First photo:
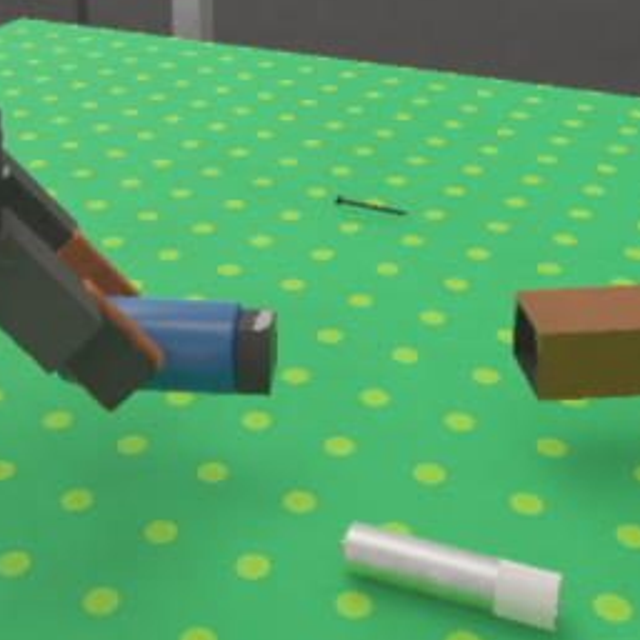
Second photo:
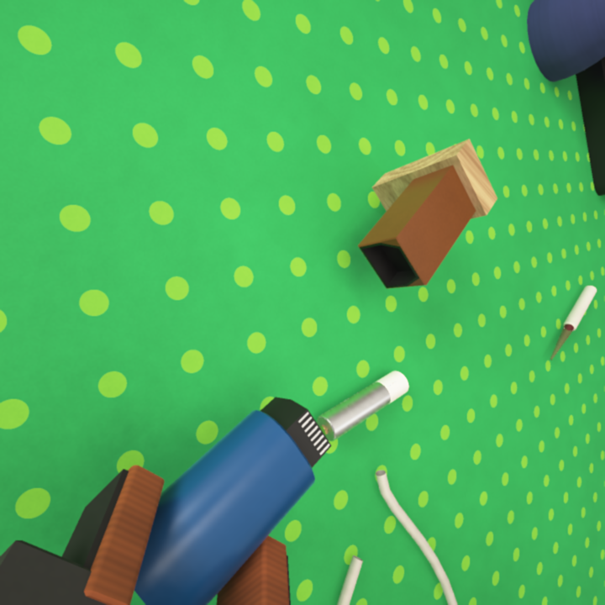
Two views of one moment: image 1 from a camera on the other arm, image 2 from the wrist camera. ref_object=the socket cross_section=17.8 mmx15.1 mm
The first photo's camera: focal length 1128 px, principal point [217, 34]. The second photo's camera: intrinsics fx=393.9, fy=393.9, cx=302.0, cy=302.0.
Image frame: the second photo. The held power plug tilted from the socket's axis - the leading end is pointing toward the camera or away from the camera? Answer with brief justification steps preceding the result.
If it were straight, the held power plug would be seen about 77° from end-on
It's seen about 71° from end-on
Its tail end leans 77 - 71 = 6° toward the camera, so its leading end points away from the camera
Answer: Away
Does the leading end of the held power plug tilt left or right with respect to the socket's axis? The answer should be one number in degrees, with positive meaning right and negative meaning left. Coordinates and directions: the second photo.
+9
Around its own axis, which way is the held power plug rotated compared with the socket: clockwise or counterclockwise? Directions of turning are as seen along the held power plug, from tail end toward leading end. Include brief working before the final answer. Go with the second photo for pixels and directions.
Across its leading end, its midline runs from [288, 398] to [321, 448]
Matched to the socket, that would run from [290, 398] to [319, 447]
So it's rolled about 6° counterclockwise
Answer: Counterclockwise
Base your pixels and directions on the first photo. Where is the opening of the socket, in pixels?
[525, 344]
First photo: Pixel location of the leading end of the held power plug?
[273, 349]
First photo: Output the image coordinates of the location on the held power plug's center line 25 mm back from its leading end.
[169, 344]
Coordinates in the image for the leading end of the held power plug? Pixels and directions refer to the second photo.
[305, 423]
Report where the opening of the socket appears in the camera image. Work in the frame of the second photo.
[390, 265]
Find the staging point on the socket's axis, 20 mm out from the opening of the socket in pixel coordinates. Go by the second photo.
[361, 305]
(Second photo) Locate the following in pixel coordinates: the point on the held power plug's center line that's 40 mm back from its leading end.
[182, 548]
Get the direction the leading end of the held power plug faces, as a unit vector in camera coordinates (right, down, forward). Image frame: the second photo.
[0.68, -0.53, 0.50]
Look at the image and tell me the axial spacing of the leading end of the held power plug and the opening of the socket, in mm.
61.8 mm
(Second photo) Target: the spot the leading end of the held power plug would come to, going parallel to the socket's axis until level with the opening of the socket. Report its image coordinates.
[409, 275]
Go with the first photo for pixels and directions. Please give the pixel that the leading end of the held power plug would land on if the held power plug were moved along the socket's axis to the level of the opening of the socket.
[533, 336]
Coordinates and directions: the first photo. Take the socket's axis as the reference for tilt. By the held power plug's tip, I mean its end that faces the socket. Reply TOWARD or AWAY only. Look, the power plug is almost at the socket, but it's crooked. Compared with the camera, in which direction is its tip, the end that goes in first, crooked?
TOWARD
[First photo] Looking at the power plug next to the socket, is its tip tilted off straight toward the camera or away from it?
Its tip is tilted off toward the camera.
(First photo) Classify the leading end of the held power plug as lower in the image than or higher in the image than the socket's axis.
Higher
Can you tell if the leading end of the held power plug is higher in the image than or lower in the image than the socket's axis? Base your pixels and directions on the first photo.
Higher
